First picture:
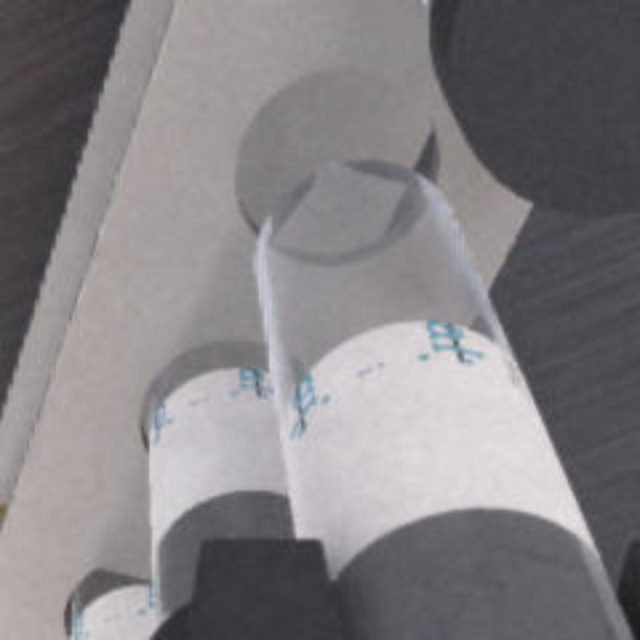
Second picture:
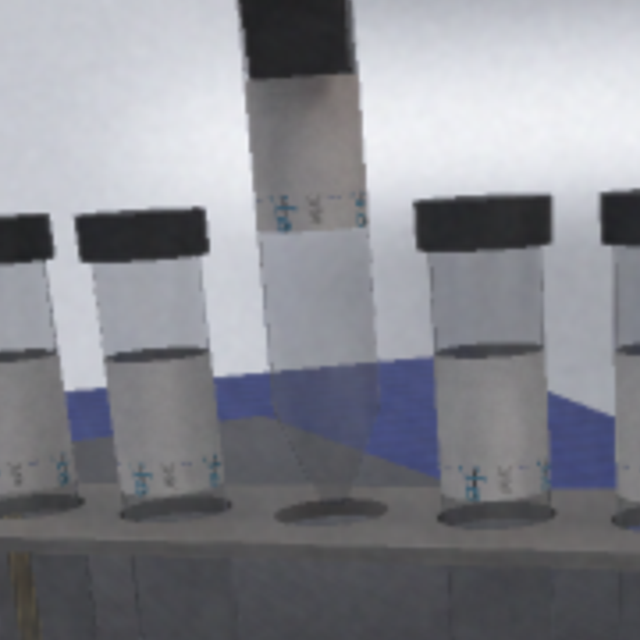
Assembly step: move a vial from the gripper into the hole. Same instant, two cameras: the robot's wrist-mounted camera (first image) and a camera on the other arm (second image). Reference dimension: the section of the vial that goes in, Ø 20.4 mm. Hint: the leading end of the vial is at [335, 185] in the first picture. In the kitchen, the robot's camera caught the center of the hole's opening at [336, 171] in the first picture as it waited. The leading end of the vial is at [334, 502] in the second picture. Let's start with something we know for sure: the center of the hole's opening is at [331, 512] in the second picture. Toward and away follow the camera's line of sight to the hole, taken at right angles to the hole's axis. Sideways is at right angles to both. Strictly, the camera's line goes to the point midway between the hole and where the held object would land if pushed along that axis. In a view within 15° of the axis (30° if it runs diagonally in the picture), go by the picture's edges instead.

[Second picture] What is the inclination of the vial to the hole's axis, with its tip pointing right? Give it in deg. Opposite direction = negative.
0
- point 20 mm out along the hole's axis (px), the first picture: [360, 249]
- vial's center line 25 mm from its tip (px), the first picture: [365, 289]
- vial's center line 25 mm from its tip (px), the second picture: [324, 372]
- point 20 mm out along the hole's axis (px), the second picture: [322, 409]
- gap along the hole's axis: 2 mm
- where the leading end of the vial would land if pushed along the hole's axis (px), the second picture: [335, 512]
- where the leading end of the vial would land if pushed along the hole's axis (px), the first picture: [333, 178]
